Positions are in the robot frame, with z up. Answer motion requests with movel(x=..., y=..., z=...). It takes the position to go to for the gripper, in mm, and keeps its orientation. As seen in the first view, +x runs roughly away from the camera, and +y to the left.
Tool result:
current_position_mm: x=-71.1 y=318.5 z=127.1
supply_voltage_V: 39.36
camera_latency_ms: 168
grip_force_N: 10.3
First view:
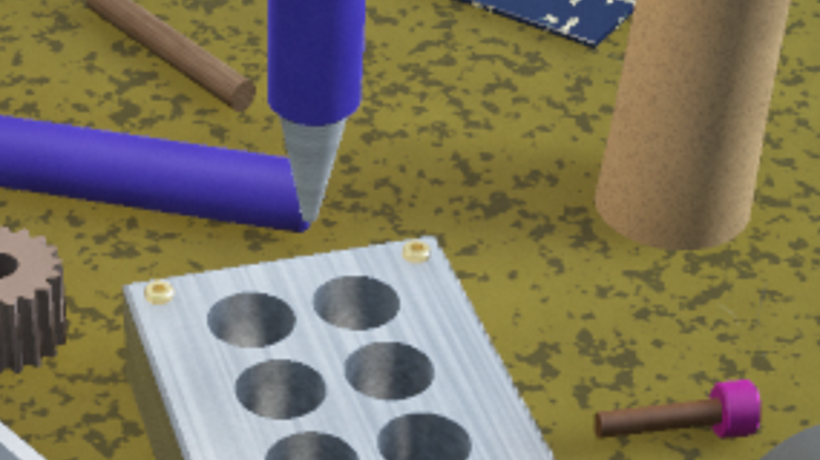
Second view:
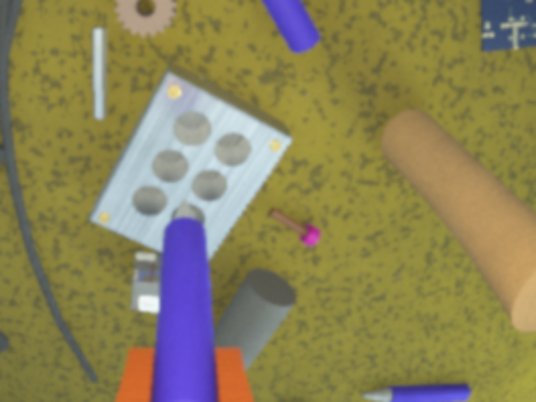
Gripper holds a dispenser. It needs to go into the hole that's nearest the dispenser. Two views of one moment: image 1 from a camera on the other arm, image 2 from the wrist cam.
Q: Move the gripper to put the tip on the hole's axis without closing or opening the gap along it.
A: movel(x=-76.1, y=322.0, z=127.1)
